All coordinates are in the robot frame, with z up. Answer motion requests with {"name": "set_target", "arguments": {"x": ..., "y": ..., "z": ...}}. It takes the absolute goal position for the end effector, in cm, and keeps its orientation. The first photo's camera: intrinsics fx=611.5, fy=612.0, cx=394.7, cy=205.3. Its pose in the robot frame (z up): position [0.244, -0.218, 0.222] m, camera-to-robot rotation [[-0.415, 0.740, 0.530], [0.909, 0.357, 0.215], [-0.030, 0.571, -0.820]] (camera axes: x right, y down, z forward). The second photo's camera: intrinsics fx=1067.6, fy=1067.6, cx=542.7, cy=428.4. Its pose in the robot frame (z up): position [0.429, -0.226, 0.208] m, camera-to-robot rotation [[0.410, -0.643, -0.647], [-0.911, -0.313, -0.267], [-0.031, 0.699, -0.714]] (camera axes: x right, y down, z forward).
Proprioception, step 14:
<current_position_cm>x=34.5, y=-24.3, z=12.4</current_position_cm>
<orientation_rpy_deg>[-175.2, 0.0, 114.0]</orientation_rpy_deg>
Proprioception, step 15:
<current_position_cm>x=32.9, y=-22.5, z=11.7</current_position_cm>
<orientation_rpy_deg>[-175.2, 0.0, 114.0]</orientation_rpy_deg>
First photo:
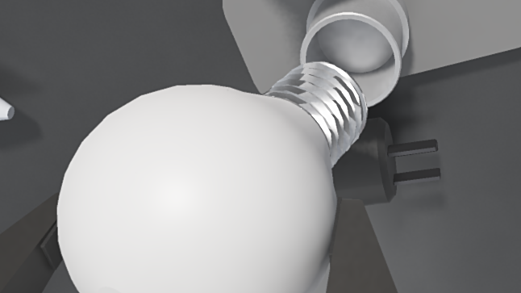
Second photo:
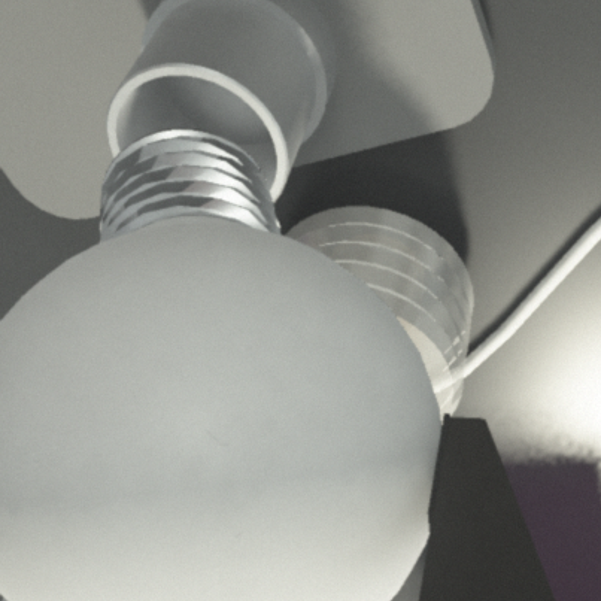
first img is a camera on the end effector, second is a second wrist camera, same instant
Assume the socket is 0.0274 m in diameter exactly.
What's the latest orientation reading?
[-175.2, 0.0, 114.0]
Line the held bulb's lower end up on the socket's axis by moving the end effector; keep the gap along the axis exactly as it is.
{"name": "set_target", "arguments": {"x": 32.4, "y": -22.2, "z": 11.7}}
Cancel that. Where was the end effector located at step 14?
x=34.5, y=-24.3, z=12.4
